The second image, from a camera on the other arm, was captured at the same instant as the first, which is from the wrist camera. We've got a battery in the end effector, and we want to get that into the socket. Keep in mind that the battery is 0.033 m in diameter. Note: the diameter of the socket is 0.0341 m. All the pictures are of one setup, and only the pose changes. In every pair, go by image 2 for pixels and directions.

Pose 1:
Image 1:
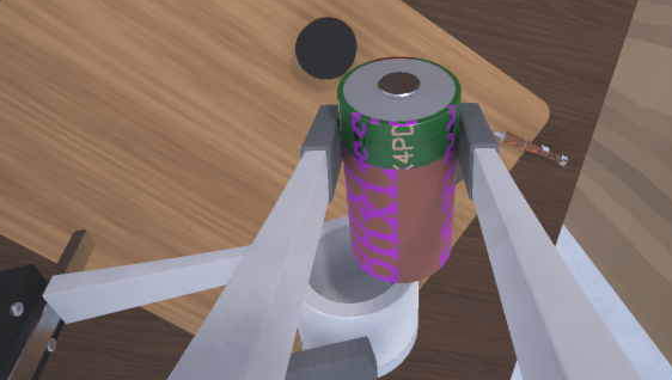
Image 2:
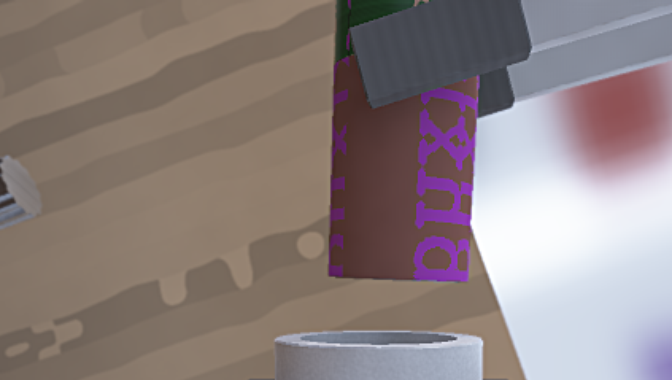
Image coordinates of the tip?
(397, 280)

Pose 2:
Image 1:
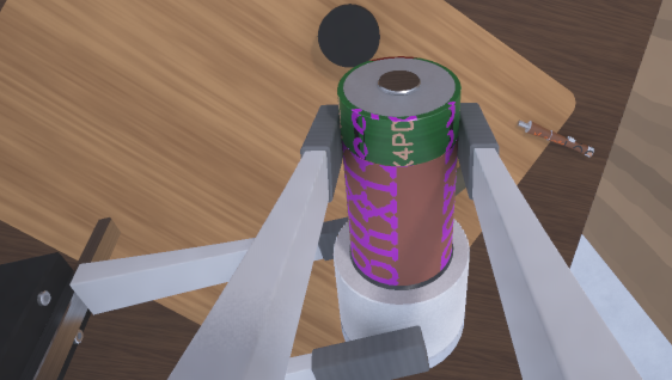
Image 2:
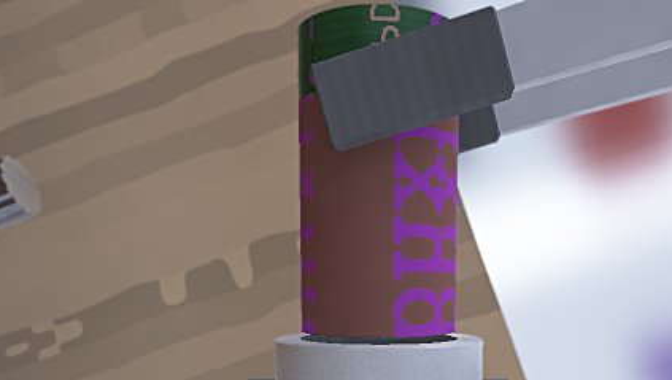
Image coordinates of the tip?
(378, 332)

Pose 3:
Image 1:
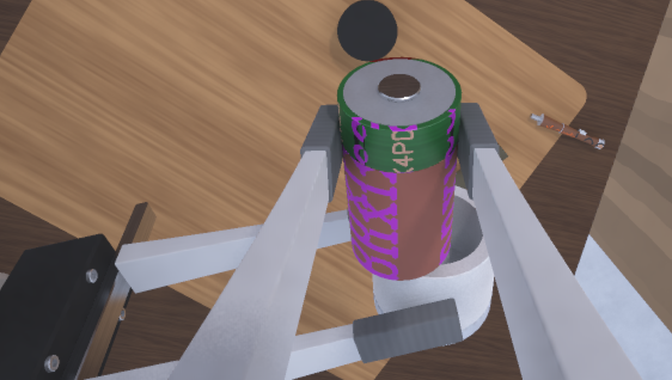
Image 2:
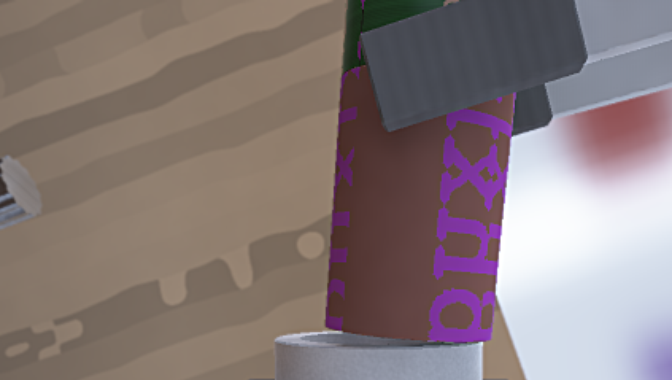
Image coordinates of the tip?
(407, 333)

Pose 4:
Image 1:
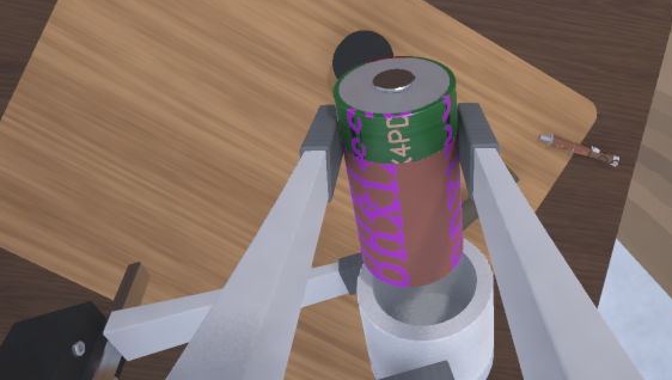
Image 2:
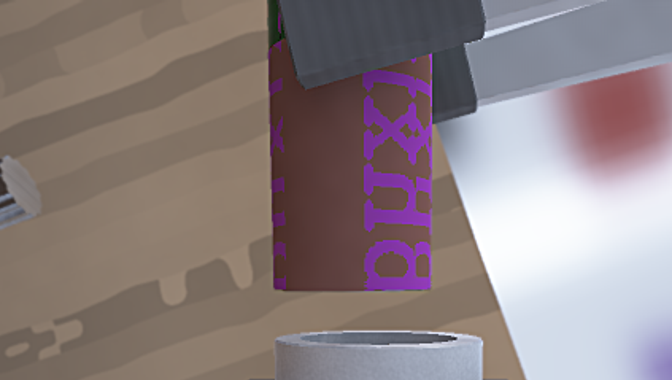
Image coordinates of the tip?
(353, 290)

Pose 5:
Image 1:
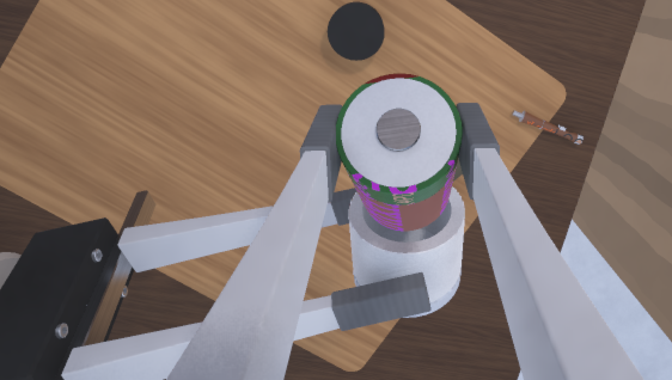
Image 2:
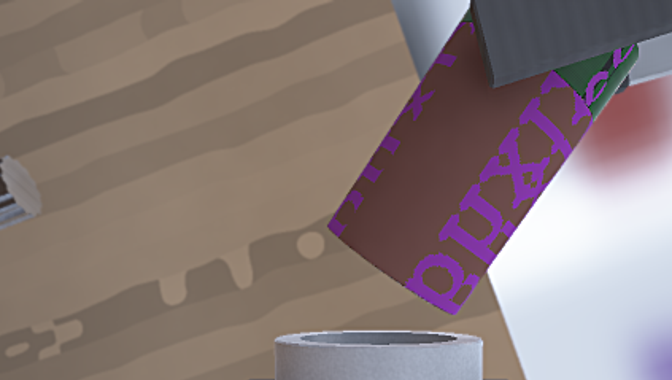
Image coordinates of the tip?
(391, 271)

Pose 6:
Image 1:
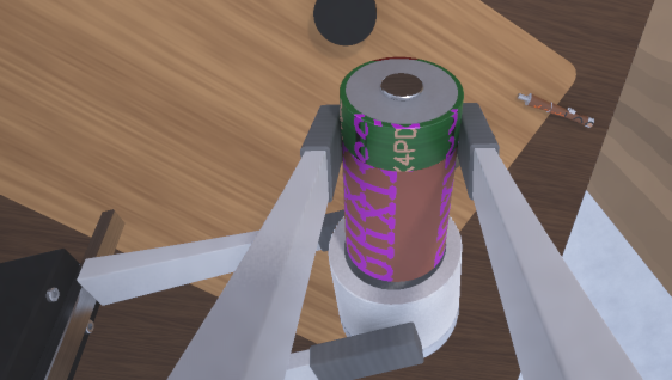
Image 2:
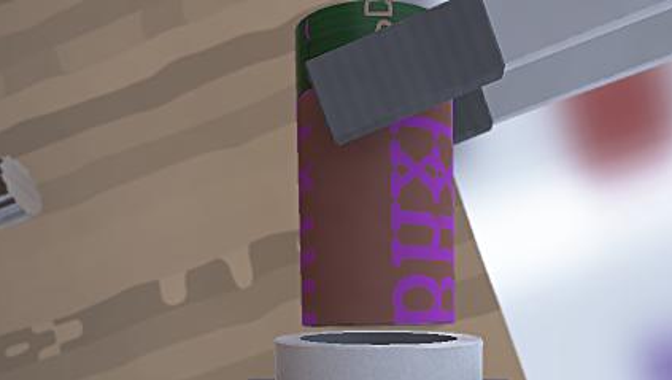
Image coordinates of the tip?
(378, 325)
